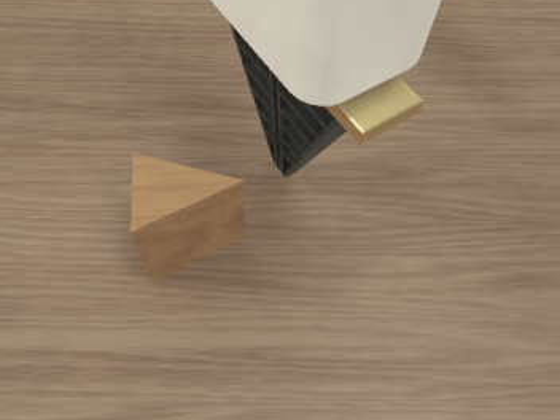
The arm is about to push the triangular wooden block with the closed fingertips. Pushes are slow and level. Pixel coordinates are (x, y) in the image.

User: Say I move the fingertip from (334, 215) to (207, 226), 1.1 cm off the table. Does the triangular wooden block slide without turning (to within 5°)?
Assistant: Yes.

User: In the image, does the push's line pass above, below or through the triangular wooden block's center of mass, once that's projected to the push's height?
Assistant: Through it

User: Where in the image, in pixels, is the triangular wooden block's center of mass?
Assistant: (176, 216)

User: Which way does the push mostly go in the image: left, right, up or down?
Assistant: left
